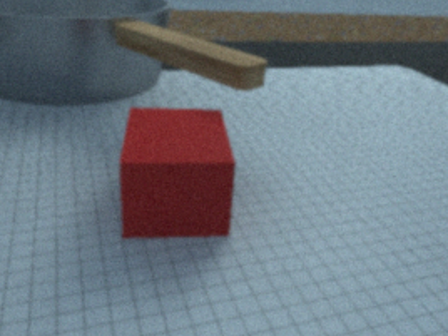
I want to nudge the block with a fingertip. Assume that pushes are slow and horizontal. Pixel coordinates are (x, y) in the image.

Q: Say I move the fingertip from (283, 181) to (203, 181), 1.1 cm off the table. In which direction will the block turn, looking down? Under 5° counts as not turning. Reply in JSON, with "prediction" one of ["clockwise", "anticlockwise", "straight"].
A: {"prediction": "straight"}
